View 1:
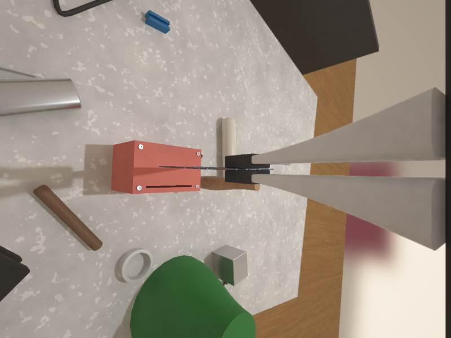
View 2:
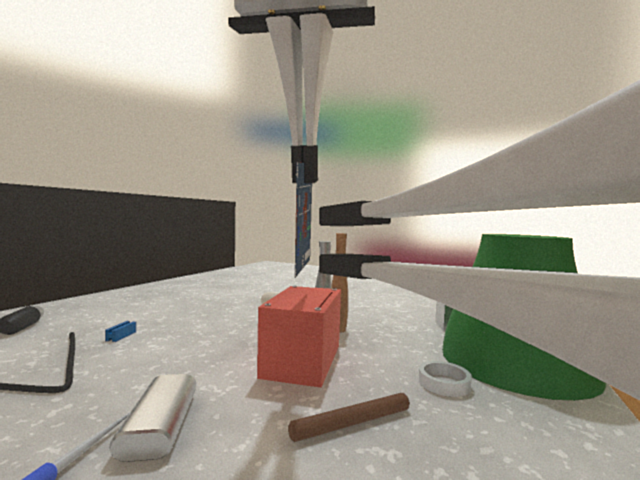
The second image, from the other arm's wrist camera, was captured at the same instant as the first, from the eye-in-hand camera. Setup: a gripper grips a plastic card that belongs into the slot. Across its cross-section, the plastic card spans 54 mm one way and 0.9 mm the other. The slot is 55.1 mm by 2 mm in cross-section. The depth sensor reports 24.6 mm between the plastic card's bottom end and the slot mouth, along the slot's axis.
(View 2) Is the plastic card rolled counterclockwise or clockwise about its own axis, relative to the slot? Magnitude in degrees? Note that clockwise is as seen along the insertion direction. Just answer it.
counterclockwise, 2 degrees
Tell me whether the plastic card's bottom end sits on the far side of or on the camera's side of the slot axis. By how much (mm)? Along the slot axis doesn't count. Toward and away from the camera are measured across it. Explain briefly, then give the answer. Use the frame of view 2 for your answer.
View 2: tip at [303, 268], slot at [326, 299]
View 1: tip at [185, 166], slot at [170, 186]
Let g be the gap along the axis, d the offset away from view 2's camera, and s the offset to the right in view 2
s ≈ -20.1 mm
In view 2 it looks 24.8 mm out along the axis: 0.97 g + 0.24 d + 0.01 s = 24.8
In view 1 it looks 11.5 mm out along the axis: 0.54 g + 0.8 d + 0.27 s = 11.5
Solving: g = 24.7 mm, d = 4.5 mm
Answer: far side, 4.5 mm
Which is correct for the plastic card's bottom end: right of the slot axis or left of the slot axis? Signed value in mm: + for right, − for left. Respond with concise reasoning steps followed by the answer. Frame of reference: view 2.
Tip at [303, 268], slot at [326, 299]
Gap along the axis ≈ 24.6 mm
Pushed straight in, it lands at [302, 297]
Its miss has a component of 24.0 px left
Scale that way ≈ 1.19 px/mm
Offset = 24.0 / 1.19 = 20.2 mm
Answer: -20.2
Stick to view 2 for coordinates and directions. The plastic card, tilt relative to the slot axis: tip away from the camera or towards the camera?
away
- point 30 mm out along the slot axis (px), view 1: [188, 188]
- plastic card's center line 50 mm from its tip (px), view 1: [216, 168]
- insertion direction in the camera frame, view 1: [-0.73, 0.00, 0.68]
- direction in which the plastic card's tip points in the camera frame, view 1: [-0.64, -0.03, 0.77]
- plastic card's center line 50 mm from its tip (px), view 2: [304, 208]
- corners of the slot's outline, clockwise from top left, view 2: [330, 292], [333, 292], [320, 307], [317, 307]
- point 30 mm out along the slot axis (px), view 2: [327, 263]
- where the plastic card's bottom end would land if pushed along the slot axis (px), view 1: [171, 167]
